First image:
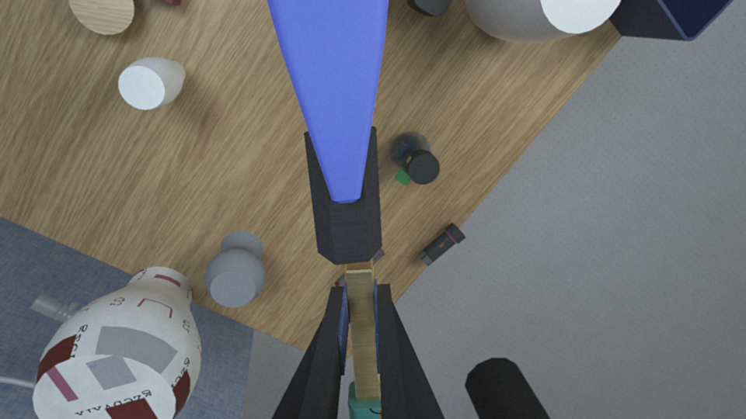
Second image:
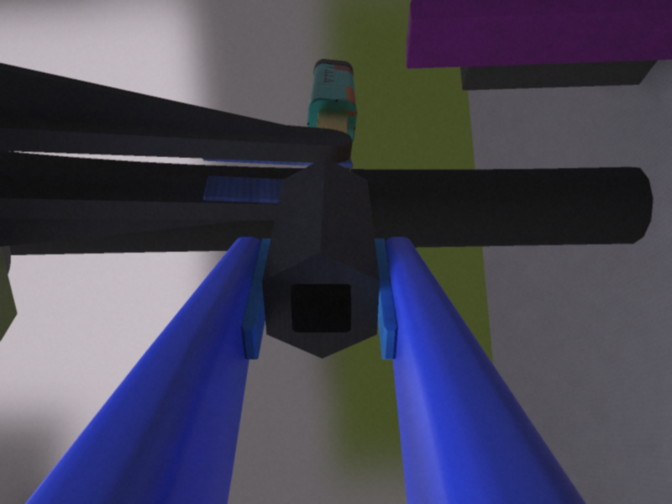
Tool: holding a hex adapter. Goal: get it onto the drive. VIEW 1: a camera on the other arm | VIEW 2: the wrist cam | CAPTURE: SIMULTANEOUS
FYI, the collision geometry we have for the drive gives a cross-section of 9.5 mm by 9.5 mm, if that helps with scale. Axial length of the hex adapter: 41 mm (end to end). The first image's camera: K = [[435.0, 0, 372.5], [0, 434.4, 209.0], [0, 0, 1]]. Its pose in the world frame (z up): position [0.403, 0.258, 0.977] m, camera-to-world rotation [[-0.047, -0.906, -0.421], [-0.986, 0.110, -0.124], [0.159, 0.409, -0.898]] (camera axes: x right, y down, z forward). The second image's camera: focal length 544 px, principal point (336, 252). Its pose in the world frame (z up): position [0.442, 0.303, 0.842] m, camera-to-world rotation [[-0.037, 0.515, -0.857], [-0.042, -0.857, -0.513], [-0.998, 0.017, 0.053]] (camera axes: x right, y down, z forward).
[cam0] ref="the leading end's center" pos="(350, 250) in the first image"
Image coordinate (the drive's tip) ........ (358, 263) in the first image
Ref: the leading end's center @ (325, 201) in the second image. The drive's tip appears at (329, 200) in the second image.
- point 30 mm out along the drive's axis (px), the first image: (352, 180)
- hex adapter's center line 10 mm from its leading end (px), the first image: (348, 222)
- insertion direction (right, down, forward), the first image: [0.05, 0.92, 0.39]
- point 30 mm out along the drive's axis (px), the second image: (328, 267)
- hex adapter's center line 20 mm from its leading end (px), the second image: (323, 245)
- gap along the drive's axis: 6.1 mm
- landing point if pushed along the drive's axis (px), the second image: (325, 190)
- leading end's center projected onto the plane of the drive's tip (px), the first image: (351, 265)

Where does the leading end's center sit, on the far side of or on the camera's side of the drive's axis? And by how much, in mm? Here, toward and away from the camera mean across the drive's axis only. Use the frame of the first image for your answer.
1.0 mm to the camera's side

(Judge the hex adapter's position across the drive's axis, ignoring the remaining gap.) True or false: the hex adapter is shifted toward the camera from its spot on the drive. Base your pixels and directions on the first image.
True

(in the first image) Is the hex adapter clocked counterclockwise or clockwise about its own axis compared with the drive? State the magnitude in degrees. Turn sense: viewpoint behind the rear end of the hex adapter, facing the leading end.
6° counterclockwise

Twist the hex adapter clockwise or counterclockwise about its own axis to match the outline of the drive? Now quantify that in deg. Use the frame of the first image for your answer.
6° clockwise
